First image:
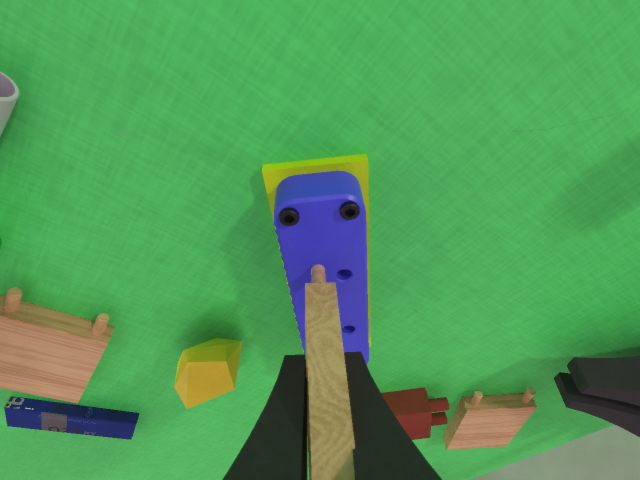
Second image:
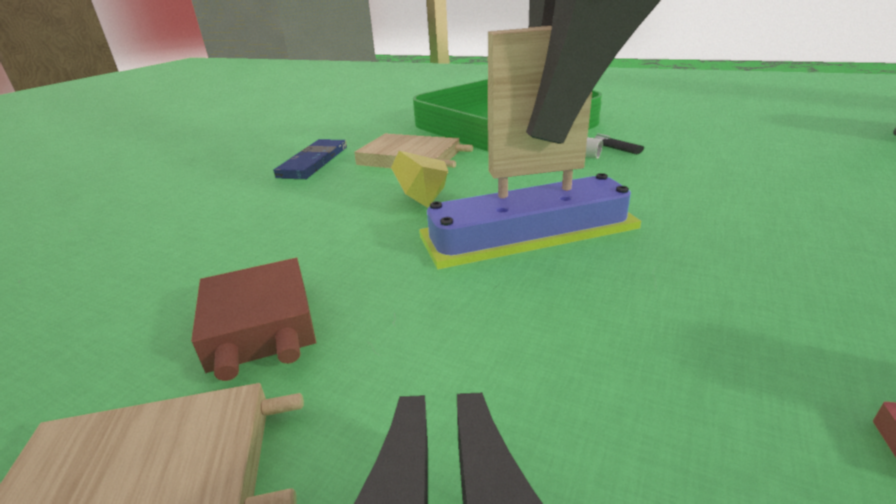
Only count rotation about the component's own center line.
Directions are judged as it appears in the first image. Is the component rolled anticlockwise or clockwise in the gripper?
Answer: clockwise
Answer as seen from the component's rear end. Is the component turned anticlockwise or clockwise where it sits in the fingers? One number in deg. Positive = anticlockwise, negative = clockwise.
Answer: -3
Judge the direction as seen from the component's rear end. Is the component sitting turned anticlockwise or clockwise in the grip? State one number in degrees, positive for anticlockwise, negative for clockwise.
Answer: -3
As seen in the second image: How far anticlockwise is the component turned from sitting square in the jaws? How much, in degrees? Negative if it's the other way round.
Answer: -3
